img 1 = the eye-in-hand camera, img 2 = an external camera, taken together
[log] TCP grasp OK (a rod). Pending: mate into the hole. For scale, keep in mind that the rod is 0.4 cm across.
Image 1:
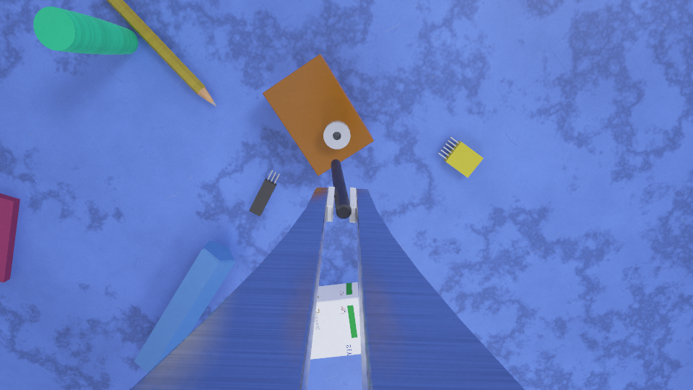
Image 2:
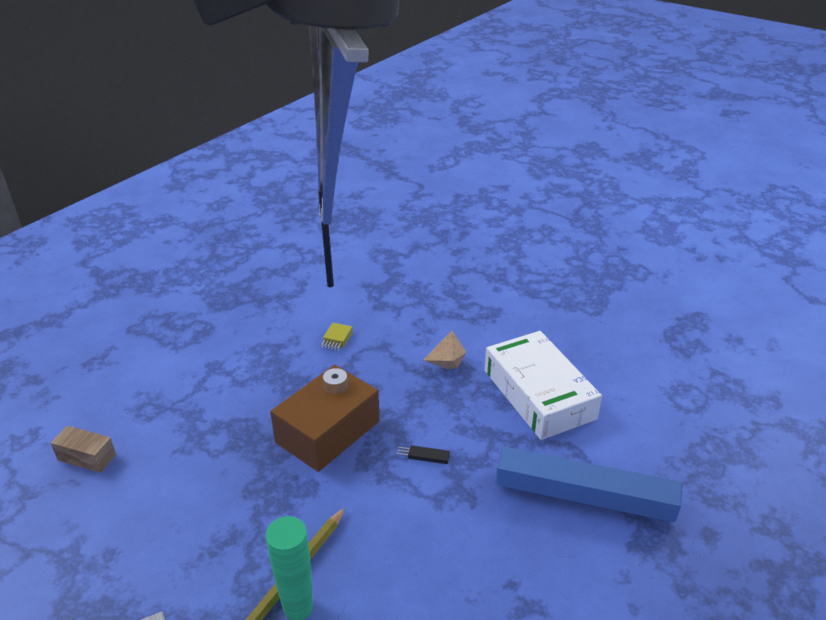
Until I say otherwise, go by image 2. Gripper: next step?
Swing the rod's back end 3 degrees to the near side, pivoting on its leading end. Move the rod 2 mm left and 1 mm to the near side. Then push it straight in.
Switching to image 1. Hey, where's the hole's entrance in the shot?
(336, 135)
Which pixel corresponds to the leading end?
(335, 163)
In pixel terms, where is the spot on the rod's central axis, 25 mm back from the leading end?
(338, 178)
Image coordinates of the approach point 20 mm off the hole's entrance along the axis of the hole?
(336, 140)
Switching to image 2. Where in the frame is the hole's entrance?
(335, 376)
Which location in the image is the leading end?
(330, 286)
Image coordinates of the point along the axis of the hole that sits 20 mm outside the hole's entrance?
(333, 352)
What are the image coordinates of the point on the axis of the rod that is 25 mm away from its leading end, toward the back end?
(327, 249)
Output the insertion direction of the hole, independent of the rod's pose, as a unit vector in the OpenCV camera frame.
[0.00, 0.79, 0.61]
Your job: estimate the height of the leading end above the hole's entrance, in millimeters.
70
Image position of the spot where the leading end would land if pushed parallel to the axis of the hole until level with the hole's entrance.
(337, 374)
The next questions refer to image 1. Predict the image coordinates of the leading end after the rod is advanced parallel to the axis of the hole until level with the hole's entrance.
(338, 139)
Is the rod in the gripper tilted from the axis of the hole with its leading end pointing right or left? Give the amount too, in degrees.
3 degrees left
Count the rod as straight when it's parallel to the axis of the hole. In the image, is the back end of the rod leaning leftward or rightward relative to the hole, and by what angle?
Rightward, 3°
